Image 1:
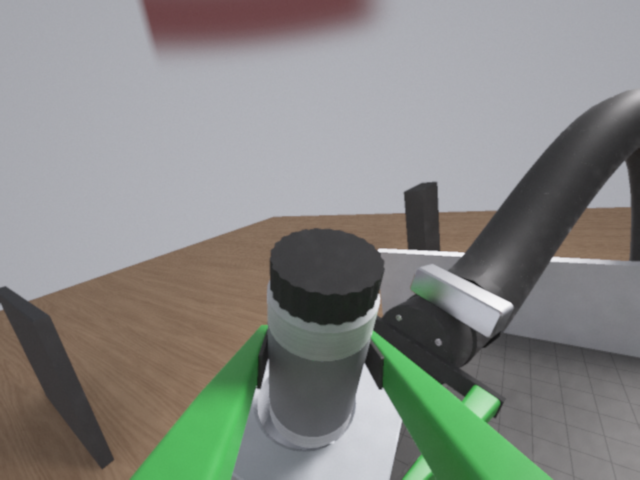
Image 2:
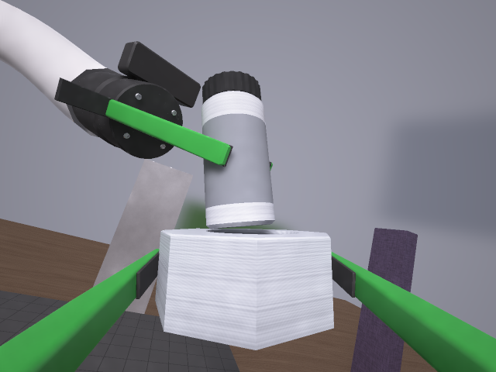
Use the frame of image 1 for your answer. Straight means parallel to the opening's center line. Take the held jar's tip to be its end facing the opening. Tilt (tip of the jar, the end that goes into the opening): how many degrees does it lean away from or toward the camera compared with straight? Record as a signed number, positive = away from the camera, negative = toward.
6°

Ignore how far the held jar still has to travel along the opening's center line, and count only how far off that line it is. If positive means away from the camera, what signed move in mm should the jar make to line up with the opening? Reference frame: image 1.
+5.9 mm

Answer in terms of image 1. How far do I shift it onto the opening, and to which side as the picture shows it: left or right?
2.8 mm to the left

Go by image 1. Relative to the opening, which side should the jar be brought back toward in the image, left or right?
Left

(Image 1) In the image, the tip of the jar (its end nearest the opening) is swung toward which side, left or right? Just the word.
left

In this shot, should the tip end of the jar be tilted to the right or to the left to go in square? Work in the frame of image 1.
It should be tilted to the right.

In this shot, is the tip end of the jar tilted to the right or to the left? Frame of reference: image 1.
It's tilted to the left.
